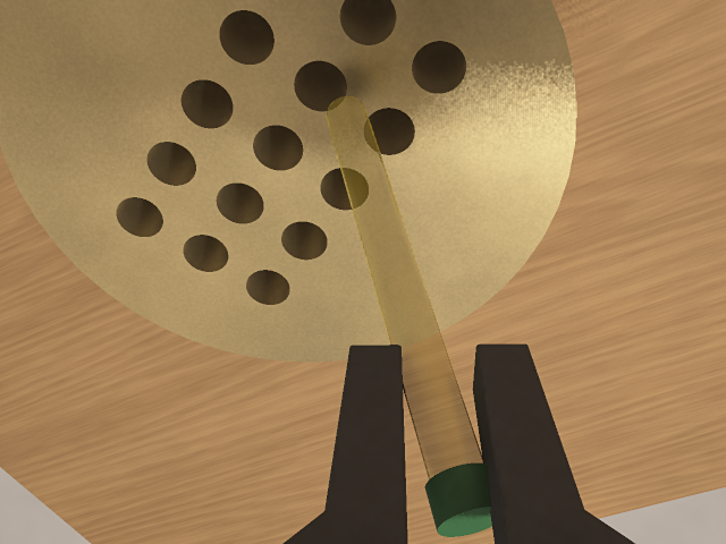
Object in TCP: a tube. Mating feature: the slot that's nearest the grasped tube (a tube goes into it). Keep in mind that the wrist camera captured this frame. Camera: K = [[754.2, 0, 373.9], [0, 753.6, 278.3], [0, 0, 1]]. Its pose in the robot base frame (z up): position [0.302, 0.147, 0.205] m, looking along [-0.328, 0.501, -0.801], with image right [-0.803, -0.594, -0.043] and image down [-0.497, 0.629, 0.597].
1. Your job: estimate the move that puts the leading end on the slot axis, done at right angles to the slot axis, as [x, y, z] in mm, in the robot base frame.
[5.8, 1.8, 0.0]
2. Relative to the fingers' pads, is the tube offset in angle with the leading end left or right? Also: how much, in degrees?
Left, 13°
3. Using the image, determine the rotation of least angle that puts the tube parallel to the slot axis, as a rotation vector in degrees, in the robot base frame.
[3, 21, 0]
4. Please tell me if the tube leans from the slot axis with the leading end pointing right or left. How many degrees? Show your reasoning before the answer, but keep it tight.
Leading end at x=345, y=110
50 mm back along its center line: x=404, y=302
If it were straight, that would be at x=320, y=247
The difference has a component of 97.8 px right
At about 6.24 px/mm, that's 97.8 / 6.24 = 15.7 mm
Its tail end leans asin(15.7 / 50) = 18° that way, so its leading end points left
So: Left, 18°
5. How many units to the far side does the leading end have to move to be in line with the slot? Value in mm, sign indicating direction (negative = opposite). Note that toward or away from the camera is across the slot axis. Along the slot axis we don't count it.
-0.6
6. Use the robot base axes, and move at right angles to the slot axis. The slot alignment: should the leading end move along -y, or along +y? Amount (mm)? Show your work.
Move right ≈ -6.1 mm, along [-0.92, -0.39, 0.00]
Move to the far side ≈ -0.6 mm, along [-0.39, 0.92, 0.00]
y: -6.1 × -0.39 + -0.6 × 0.92 = 1.8 mm
So: +y, 1.8 mm
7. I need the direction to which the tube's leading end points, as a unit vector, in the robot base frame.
[0.36, -0.05, -0.93]
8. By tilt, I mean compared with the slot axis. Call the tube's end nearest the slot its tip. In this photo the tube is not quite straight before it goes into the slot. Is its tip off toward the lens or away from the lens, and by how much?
Toward the lens, 12°
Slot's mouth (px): x=320, y=86
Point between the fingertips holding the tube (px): x=437, y=369
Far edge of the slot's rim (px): x=315, y=110
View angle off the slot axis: 23°
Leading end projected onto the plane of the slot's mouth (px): x=347, y=95
